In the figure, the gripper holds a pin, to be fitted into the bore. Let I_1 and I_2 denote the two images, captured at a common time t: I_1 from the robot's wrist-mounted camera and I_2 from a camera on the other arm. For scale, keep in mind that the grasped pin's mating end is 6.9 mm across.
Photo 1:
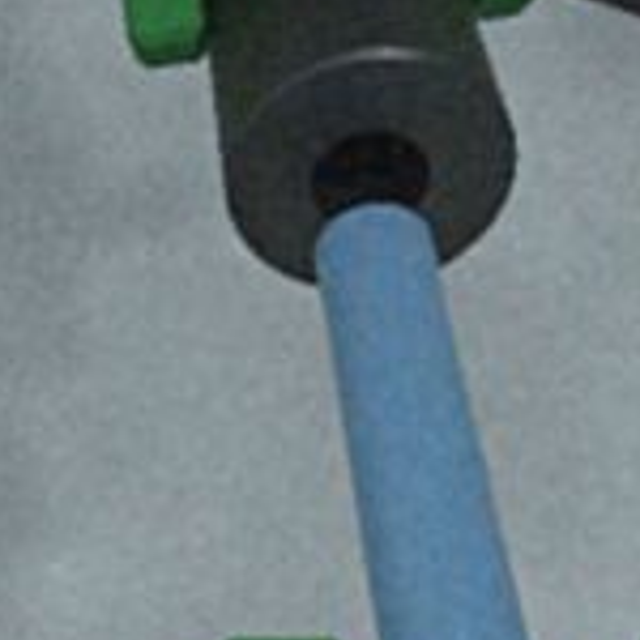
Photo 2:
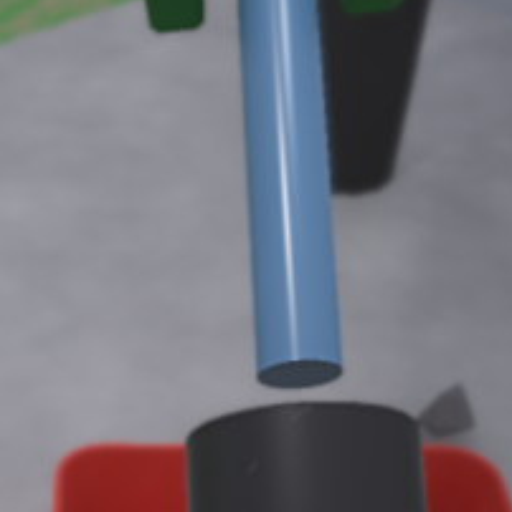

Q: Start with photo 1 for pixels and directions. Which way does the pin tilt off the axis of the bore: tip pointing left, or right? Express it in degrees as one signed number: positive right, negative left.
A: 0.4

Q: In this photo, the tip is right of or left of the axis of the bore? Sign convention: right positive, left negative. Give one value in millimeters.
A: -1

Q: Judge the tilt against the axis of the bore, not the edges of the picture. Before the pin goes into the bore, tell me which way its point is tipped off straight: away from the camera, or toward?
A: Toward

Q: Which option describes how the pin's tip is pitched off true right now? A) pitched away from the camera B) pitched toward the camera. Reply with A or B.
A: B

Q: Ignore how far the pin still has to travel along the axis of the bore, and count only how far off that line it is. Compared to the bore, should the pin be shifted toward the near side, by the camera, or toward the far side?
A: Toward the near side, 1 mm.

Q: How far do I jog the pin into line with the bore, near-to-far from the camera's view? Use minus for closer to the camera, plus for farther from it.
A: -1 mm
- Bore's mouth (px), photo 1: [370, 180]
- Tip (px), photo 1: [372, 251]
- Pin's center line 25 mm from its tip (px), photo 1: [438, 572]
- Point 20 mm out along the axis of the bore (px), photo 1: [419, 398]
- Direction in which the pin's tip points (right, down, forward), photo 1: [0.01, -0.70, 0.71]
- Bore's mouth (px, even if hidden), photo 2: [299, 432]
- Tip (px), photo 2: [299, 375]
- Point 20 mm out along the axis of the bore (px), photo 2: [286, 197]
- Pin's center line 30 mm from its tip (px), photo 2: [279, 53]
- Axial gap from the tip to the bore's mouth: 5 mm
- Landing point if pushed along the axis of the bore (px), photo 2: [303, 436]
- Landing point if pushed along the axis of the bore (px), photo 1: [362, 200]

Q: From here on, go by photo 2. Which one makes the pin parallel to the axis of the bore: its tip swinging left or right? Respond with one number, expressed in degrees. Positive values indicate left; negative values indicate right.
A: 0.3

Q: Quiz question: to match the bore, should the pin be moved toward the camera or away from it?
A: Toward it

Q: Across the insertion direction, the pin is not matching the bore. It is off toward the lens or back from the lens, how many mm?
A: Back from the lens, 2 mm.
